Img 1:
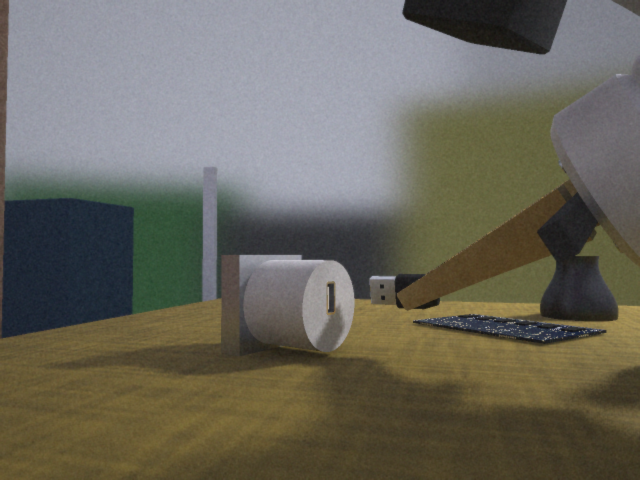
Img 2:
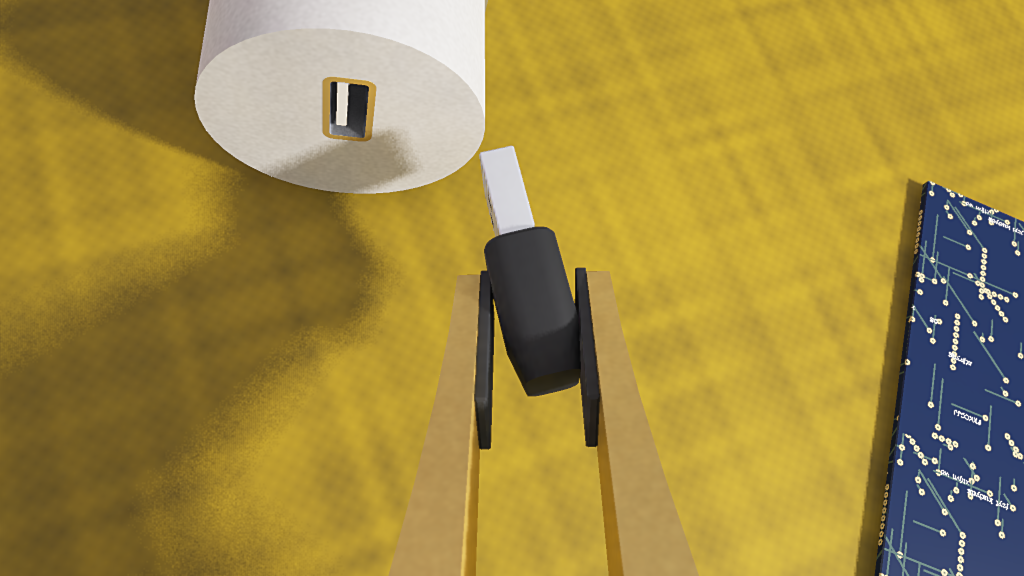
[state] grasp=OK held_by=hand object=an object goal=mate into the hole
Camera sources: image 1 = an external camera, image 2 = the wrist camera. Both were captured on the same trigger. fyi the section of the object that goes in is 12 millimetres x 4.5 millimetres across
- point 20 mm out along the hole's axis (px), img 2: [338, 244]
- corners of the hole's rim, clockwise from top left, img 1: [327, 283], [334, 283], [334, 311], [327, 313]
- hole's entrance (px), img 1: [330, 298]
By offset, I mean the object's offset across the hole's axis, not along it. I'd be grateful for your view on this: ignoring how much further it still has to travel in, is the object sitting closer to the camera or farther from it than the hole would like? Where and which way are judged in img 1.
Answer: farther
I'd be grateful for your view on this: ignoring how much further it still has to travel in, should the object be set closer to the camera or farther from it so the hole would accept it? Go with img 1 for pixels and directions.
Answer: closer
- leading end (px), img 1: [371, 290]
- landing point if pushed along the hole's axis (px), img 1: [355, 289]
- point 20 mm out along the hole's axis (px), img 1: [371, 300]
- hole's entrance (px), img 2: [348, 111]
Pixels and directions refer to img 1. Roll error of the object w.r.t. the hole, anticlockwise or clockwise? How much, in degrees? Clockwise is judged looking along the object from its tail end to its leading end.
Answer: anticlockwise, 14 deg
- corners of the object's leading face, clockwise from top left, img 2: [478, 151], [513, 144], [515, 187], [484, 194]
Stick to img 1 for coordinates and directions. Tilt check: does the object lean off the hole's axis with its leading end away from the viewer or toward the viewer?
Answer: toward
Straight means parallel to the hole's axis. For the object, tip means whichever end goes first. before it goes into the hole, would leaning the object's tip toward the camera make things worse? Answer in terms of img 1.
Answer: yes
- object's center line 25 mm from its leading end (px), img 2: [543, 346]
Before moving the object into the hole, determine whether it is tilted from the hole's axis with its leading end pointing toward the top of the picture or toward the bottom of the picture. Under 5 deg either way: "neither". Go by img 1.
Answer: neither
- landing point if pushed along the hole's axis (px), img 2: [497, 116]
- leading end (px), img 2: [498, 170]
